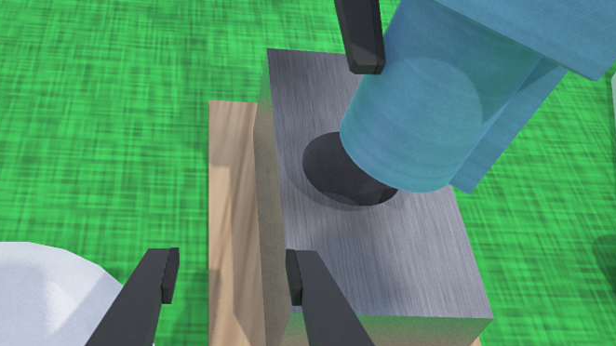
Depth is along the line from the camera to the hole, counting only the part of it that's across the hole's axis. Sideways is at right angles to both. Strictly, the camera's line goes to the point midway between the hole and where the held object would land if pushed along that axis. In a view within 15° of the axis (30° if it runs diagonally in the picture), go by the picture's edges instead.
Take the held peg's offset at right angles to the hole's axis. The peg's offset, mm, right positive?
10.9 mm
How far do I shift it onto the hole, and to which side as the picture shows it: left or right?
10.9 mm to the left
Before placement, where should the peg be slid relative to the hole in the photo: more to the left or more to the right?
It should be slid more to the left.
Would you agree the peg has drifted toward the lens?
Yes
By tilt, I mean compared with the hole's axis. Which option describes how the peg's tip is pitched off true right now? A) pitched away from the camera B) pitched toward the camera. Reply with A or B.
B
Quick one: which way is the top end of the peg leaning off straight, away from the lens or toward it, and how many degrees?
Away from the lens, 3.8°
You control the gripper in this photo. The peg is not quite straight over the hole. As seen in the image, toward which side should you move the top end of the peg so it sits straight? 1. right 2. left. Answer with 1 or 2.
2
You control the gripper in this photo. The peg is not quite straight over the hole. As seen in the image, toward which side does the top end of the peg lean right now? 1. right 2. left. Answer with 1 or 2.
1
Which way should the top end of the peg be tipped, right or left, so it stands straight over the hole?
It should be tipped left.
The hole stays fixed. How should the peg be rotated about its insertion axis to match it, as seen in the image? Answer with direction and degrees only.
counterclockwise 29.3 degrees
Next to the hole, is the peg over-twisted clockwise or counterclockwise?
clockwise
